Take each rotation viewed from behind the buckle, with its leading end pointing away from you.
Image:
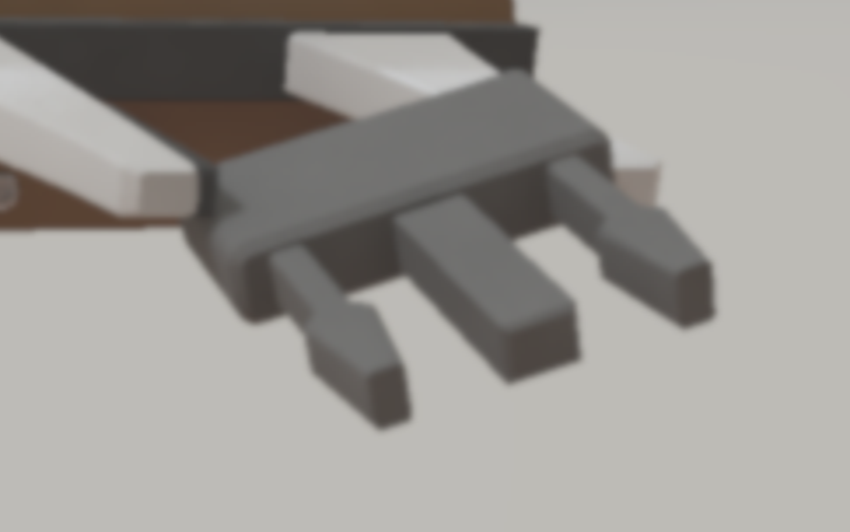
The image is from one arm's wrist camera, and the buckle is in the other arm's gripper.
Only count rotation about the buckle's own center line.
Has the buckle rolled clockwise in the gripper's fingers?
Yes
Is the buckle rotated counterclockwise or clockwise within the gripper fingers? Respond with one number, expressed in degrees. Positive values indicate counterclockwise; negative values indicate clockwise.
-18
